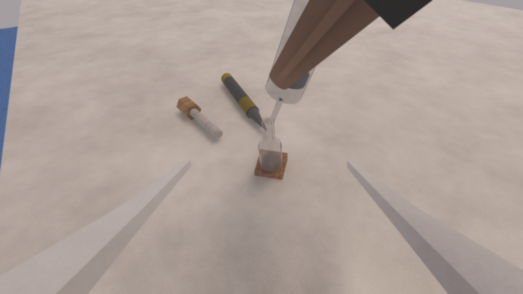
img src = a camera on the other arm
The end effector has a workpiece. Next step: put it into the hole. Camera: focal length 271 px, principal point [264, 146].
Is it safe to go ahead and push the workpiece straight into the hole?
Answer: No. Tilt the workpiece's back end 20 degrees left and 7 degrees closer to the camera, pivoting on its tip. Shift the workpiece 3 mm left and 3 mm farther from the camera. Then guide it straight in.
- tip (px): [271, 122]
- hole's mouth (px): [267, 121]
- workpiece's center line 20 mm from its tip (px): [281, 97]
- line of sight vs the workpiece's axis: 52 degrees
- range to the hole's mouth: 18.0 cm
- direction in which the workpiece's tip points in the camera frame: [-0.27, 0.68, 0.68]
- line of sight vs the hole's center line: 42 degrees
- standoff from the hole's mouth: 2 mm
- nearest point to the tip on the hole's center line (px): [267, 119]
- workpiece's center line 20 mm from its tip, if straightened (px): [270, 99]
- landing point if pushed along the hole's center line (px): [271, 124]
